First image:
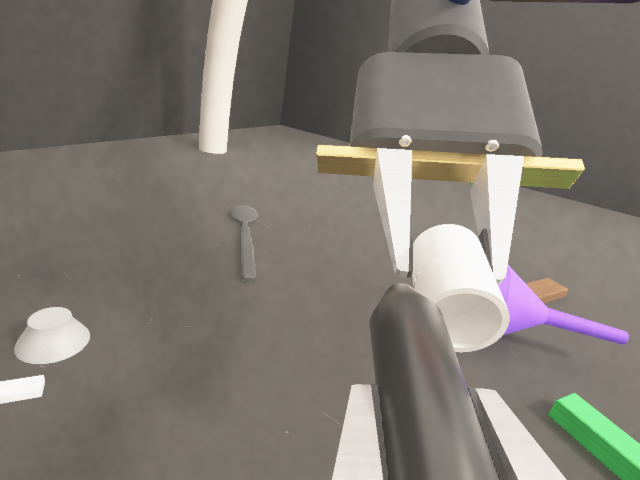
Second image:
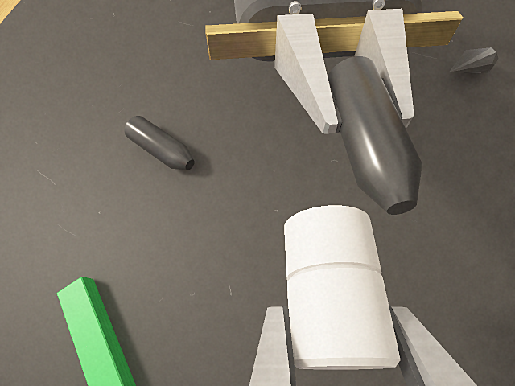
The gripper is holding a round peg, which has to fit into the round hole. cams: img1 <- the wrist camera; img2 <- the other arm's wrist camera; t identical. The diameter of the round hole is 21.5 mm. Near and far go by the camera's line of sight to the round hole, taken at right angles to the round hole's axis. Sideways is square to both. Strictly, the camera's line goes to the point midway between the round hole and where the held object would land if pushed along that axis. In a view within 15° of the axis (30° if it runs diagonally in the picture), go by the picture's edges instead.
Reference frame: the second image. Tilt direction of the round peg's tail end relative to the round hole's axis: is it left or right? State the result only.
Left
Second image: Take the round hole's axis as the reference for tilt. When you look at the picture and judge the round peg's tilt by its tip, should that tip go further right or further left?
The tip should go further left.
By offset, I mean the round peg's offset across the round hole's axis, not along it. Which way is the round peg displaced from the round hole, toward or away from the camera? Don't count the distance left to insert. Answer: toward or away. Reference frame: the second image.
toward
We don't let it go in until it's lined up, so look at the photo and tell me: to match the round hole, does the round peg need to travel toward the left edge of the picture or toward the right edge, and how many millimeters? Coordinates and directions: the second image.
Toward the left edge, 21.5 mm
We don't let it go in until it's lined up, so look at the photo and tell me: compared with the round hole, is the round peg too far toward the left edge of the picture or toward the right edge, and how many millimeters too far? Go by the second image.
Toward the right edge, 21.5 mm
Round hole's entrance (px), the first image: (462, 321)
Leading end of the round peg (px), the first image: (399, 294)
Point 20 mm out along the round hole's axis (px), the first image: (477, 378)
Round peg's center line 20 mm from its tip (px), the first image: (411, 348)
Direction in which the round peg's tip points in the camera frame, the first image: [0.03, -0.53, 0.85]
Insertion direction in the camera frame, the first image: [0.13, -0.52, 0.84]
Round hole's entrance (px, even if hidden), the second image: (326, 225)
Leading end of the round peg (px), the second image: (401, 207)
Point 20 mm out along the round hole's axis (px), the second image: (319, 172)
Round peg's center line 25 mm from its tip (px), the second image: (374, 140)
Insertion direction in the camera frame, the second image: [0.00, 0.85, -0.52]
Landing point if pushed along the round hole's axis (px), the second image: (402, 211)
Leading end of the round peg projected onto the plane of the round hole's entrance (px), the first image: (399, 291)
